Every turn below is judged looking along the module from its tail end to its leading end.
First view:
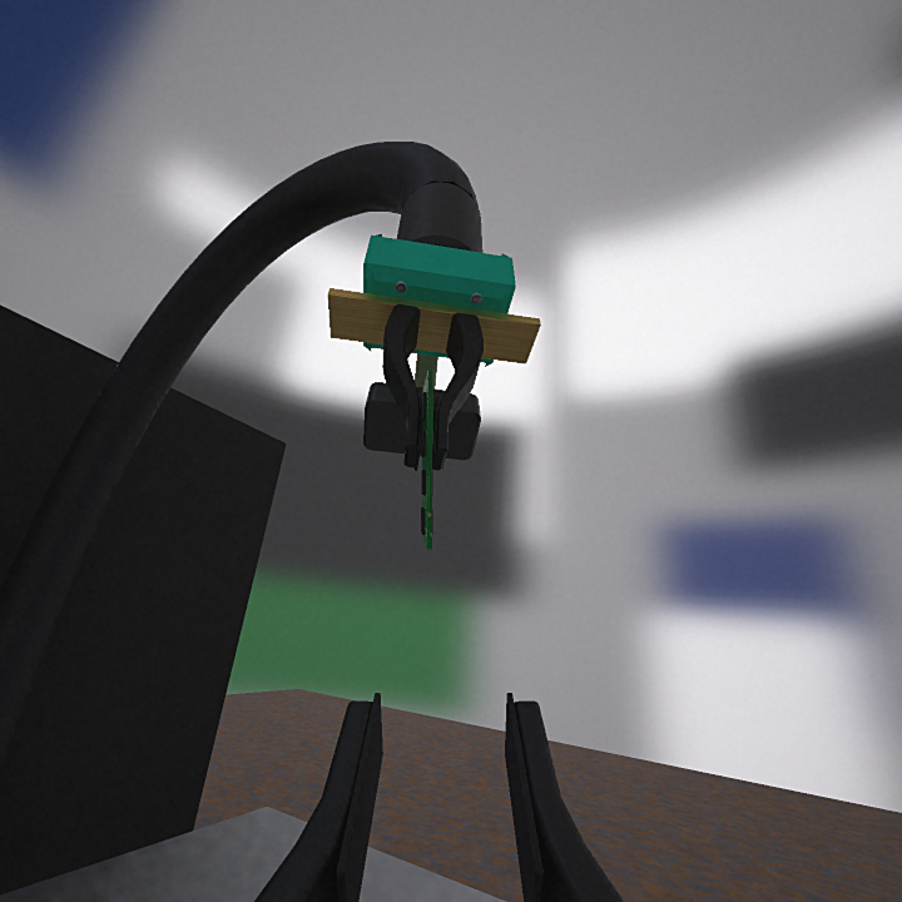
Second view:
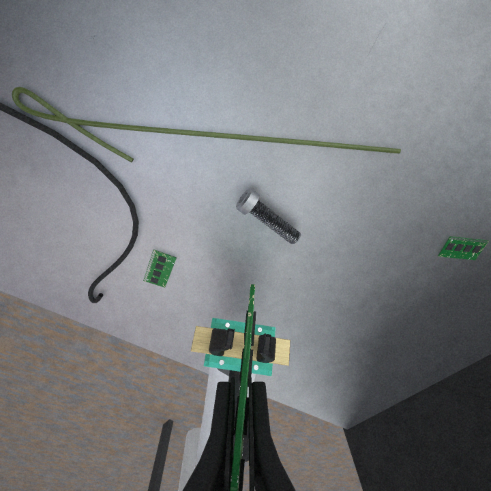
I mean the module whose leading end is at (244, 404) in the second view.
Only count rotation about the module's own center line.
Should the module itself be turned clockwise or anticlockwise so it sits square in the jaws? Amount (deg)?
Anticlockwise, 6°
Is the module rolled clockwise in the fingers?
Yes
